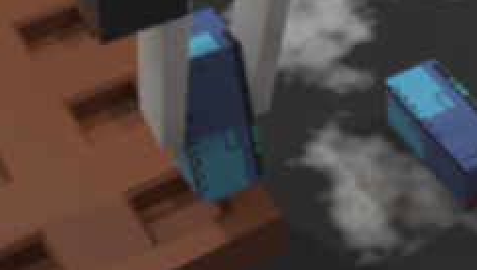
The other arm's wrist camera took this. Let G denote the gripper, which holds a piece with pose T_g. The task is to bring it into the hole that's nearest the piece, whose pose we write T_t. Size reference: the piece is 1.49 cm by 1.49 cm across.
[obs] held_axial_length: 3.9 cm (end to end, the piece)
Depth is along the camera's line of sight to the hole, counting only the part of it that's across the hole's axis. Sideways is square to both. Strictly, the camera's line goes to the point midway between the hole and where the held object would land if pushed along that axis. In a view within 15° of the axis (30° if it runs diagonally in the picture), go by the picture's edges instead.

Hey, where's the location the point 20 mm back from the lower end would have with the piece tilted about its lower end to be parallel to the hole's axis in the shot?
[205, 111]
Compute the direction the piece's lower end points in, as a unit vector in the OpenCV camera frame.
[-0.01, 0.74, 0.67]
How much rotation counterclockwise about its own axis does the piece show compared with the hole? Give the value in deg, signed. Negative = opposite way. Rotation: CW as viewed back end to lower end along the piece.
-1
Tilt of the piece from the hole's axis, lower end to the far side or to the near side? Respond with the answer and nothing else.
near side
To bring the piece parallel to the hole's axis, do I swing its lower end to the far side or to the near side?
far side
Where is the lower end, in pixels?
[221, 175]
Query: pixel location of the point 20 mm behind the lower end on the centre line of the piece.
[206, 106]
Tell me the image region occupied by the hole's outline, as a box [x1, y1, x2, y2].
[127, 162, 227, 240]
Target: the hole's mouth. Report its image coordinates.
[177, 200]
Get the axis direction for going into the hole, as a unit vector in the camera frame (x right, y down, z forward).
[-0.01, 0.69, 0.73]
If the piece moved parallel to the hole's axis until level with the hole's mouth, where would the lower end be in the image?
[226, 194]
